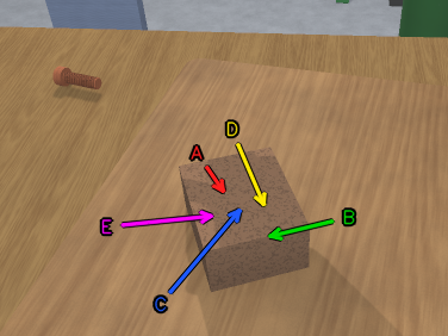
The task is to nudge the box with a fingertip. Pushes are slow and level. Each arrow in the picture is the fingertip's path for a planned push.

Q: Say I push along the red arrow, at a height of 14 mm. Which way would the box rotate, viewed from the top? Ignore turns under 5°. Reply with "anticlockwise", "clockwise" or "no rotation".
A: no rotation
